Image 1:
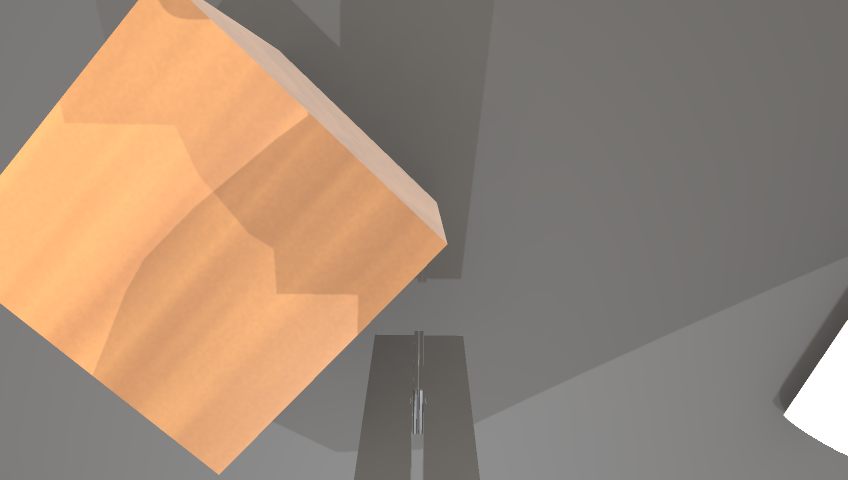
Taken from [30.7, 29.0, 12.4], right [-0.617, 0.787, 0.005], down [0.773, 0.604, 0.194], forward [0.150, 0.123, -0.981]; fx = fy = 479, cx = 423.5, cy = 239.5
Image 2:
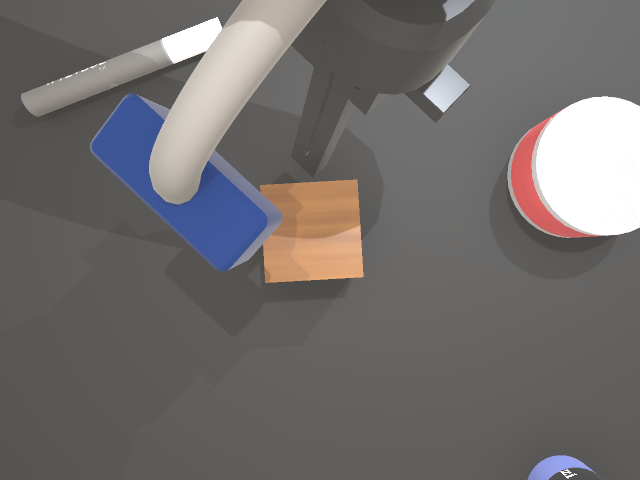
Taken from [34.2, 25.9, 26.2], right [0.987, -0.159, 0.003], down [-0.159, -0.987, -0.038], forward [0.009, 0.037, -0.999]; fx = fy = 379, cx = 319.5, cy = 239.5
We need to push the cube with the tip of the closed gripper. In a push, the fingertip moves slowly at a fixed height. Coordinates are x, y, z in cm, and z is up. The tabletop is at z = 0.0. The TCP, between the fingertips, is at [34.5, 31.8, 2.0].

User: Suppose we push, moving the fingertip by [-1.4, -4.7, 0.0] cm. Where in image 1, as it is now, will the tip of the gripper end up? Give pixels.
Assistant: [289, 179]

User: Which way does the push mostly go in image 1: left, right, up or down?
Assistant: up

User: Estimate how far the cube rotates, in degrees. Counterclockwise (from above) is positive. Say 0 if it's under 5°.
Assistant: 19

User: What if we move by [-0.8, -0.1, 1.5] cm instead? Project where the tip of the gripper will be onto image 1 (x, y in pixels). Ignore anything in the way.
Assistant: [441, 350]
